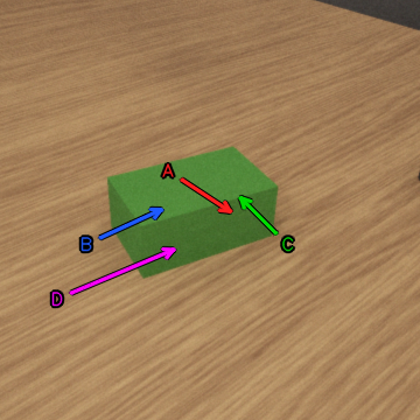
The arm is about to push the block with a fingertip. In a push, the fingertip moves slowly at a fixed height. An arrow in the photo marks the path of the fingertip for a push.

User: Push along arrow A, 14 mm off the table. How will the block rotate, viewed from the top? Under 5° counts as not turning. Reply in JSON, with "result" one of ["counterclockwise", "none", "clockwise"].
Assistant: {"result": "clockwise"}

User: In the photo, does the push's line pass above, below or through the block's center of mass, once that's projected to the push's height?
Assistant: Above it

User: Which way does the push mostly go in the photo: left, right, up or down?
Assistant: right

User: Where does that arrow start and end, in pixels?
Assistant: From (182, 179) to (230, 211)
